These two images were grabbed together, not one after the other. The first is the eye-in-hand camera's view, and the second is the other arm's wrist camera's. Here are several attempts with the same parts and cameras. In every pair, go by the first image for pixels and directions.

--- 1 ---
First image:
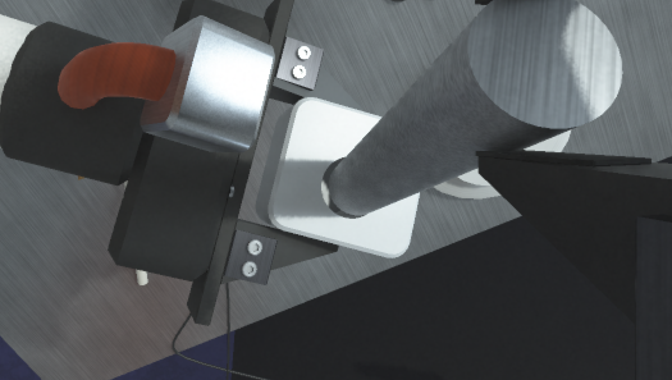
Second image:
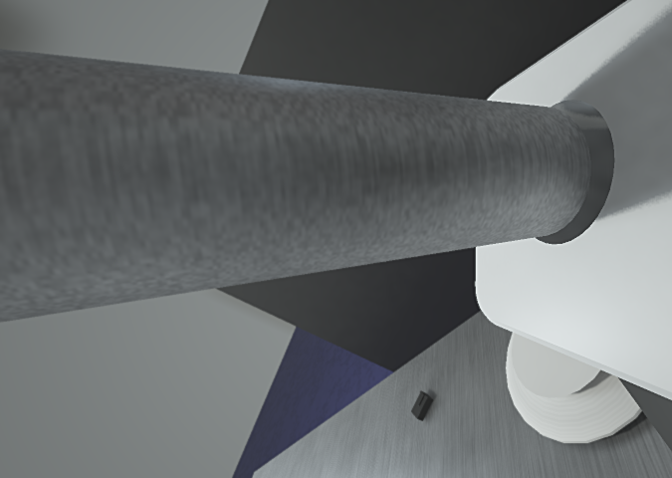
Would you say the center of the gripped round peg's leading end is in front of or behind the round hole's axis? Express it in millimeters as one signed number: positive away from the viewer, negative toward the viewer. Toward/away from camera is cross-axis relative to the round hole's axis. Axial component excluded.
+0.4

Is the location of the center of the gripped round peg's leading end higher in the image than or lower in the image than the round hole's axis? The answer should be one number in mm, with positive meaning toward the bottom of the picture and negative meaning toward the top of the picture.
0.0

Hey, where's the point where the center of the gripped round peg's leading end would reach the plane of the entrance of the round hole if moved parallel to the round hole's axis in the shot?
(352, 187)

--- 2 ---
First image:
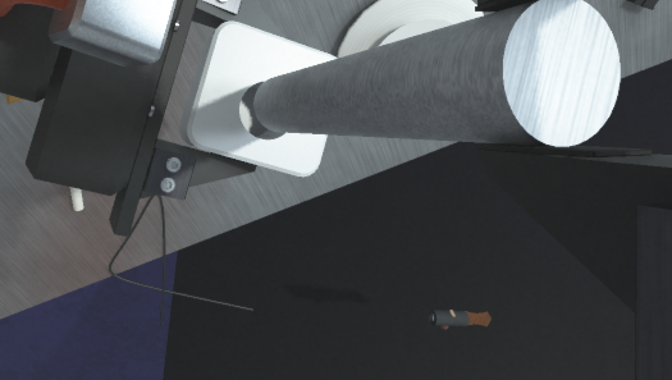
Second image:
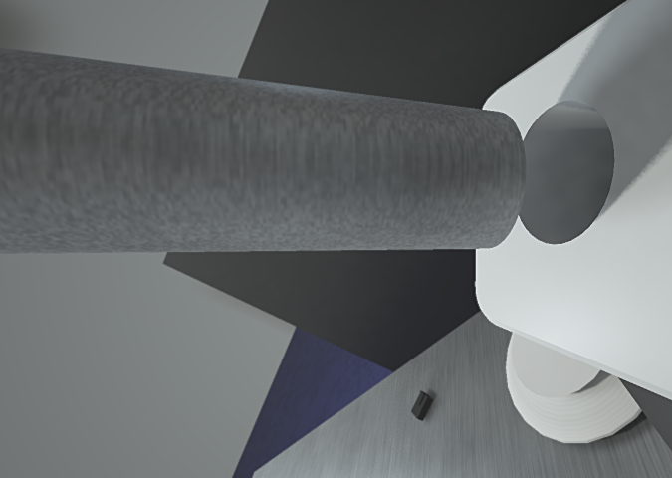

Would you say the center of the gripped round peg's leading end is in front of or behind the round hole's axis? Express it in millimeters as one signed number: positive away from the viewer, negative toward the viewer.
+1.2

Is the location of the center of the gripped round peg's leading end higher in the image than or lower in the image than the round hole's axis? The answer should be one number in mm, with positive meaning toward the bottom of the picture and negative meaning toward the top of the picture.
-1.7

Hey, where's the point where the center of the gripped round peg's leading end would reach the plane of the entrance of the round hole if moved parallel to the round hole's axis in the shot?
(270, 105)

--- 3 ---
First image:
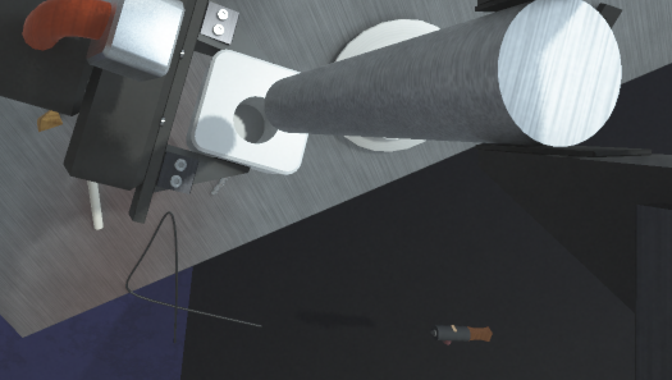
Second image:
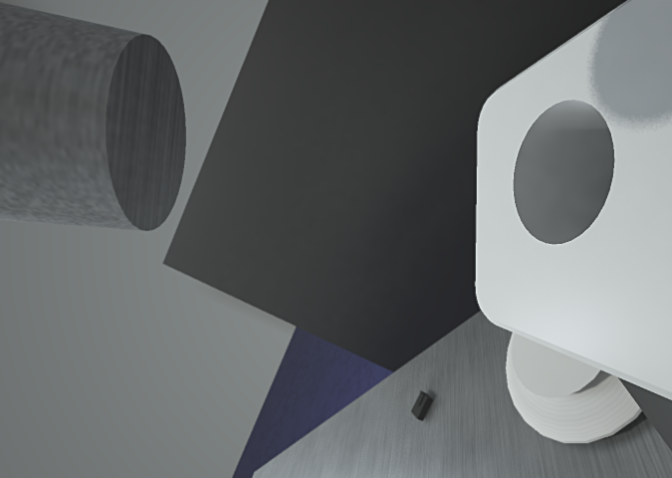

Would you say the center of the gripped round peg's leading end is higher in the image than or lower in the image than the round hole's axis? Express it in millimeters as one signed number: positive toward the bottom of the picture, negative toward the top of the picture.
0.0

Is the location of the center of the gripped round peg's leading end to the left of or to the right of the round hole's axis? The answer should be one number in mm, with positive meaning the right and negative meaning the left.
-0.1

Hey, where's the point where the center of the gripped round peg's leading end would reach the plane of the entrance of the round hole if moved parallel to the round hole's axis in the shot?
(256, 119)
